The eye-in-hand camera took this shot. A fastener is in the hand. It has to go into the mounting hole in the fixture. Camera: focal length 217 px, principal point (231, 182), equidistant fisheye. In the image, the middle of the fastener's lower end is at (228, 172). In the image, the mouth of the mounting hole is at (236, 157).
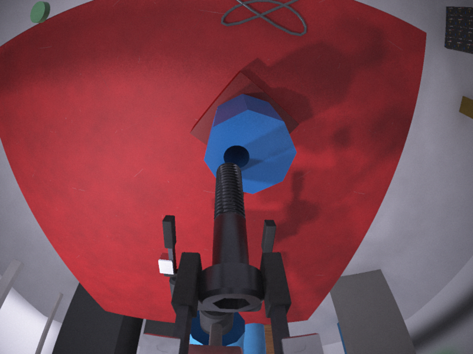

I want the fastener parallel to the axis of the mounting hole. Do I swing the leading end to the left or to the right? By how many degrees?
0.5° right
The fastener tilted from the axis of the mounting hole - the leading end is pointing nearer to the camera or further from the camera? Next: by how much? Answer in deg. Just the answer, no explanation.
5.3° nearer
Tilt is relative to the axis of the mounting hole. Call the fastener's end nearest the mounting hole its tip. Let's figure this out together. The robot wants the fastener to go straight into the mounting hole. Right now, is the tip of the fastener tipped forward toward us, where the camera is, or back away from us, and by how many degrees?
Forward toward us, 5.3 degrees.
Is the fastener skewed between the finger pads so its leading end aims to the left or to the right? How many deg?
1.2° left
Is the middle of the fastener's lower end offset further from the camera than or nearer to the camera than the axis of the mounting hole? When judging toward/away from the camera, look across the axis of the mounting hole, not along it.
further
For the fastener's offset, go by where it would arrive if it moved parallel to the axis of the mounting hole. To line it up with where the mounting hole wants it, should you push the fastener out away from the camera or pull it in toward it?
Pull in
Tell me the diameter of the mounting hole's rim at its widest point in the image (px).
26
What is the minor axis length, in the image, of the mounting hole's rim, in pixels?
23
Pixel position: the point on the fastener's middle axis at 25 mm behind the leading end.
(229, 193)
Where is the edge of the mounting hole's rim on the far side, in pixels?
(236, 168)
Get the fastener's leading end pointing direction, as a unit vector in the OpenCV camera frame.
[-0.02, -0.62, 0.78]
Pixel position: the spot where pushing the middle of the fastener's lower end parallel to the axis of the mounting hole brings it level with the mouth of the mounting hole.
(228, 166)
